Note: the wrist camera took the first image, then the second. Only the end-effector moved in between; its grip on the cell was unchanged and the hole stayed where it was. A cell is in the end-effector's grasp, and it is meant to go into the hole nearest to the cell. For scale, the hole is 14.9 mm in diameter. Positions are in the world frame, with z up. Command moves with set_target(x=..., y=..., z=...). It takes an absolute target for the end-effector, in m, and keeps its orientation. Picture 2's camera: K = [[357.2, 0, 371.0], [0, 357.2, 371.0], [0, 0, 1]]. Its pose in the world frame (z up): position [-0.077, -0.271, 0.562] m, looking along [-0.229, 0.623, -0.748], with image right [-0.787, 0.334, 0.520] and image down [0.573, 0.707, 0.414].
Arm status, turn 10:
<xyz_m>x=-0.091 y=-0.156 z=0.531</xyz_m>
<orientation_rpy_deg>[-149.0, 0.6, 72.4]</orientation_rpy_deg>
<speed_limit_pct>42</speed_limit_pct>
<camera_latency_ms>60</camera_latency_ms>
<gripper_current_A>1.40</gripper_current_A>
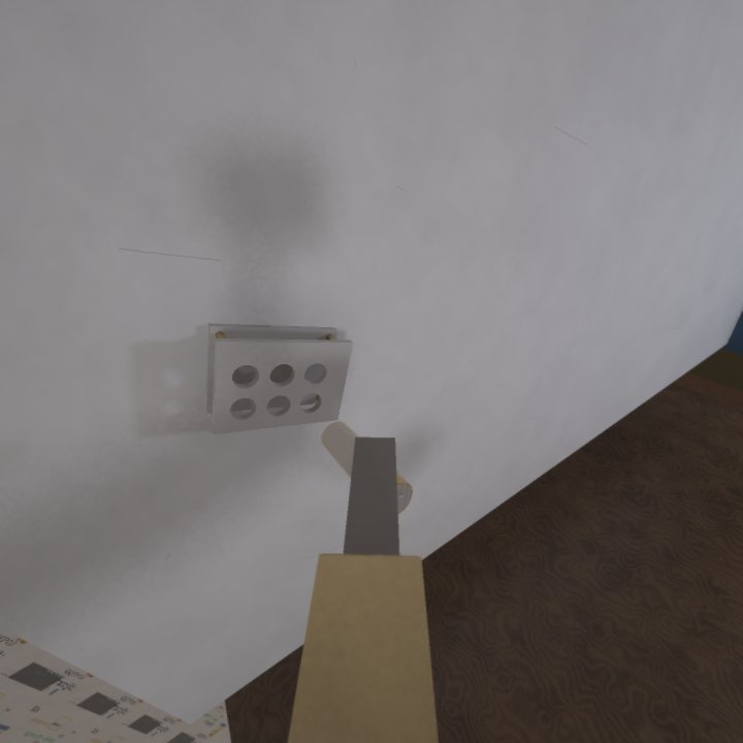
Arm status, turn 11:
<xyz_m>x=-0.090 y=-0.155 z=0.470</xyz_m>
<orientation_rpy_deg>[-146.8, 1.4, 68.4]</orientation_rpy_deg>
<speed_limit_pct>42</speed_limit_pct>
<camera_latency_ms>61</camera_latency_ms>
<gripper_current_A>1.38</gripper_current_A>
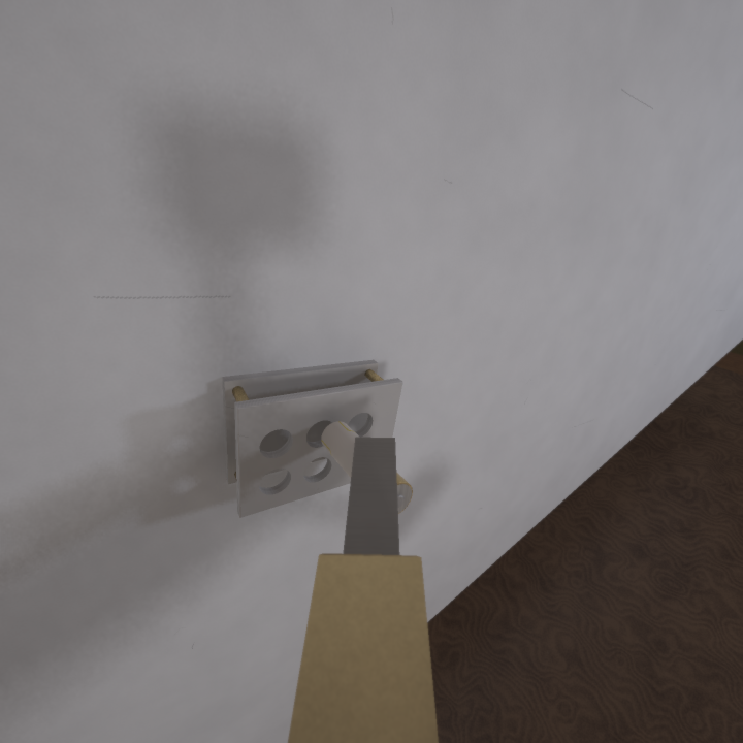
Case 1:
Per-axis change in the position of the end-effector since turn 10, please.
x=0.001 y=0.001 z=-0.061
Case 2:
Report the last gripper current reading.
1.38 A
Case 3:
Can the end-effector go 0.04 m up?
set_target(x=-0.090, y=-0.155, z=0.510)
